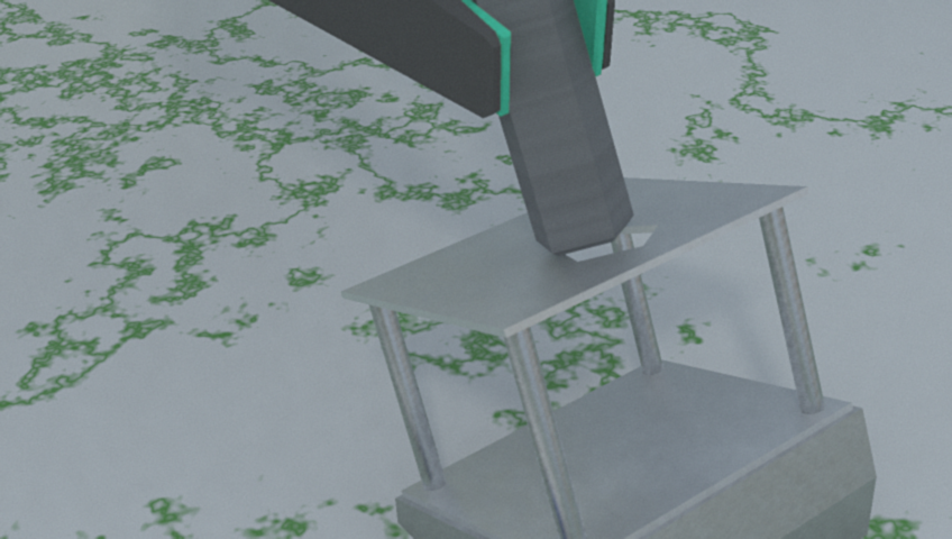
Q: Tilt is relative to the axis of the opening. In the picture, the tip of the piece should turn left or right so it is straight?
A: left

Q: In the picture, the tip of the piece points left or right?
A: right

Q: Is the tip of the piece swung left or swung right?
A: It's swung right.

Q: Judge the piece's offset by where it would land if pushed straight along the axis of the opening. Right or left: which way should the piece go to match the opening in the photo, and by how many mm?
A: Right, 4 mm

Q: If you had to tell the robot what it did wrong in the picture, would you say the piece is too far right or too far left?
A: I'd say it's too far left.

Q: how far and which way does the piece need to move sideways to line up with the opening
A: 4 mm right
